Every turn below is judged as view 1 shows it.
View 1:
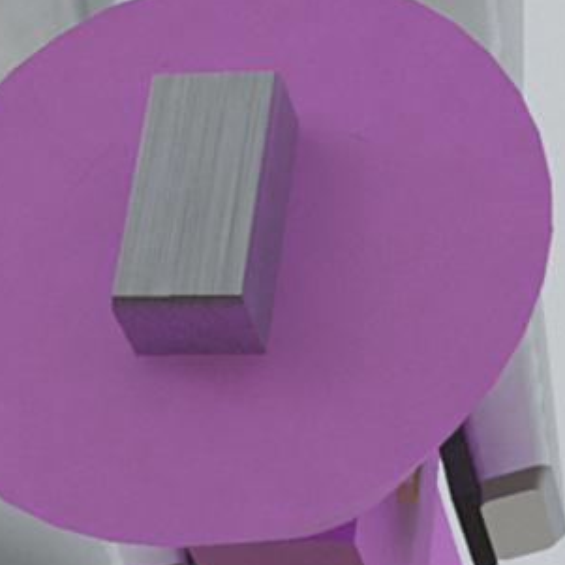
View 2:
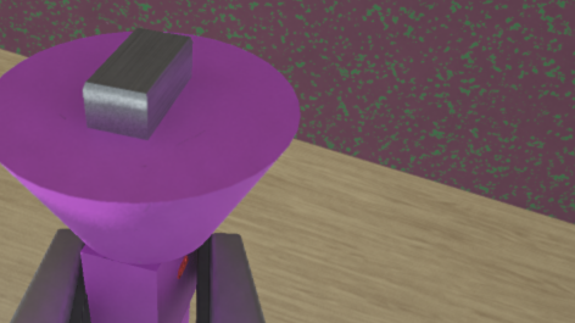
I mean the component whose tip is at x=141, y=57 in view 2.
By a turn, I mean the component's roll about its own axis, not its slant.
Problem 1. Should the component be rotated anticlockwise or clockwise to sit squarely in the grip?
anticlockwise
